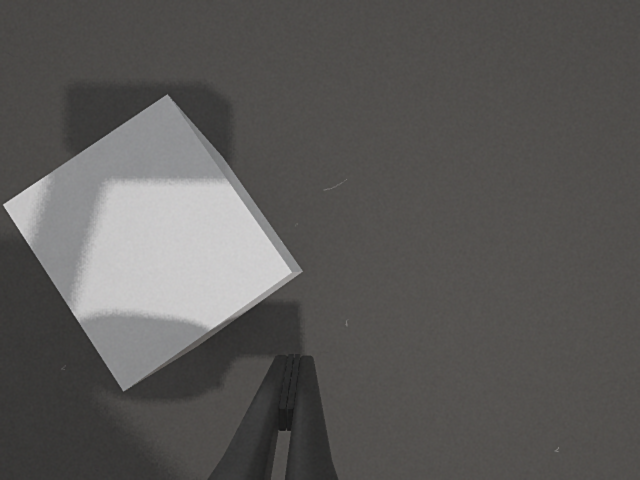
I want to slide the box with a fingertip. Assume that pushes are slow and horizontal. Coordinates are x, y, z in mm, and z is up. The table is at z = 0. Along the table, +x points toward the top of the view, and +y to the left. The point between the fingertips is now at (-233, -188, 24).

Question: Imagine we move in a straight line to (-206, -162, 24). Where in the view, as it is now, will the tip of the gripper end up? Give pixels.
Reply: (229, 291)

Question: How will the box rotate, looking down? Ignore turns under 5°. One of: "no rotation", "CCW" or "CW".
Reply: no rotation
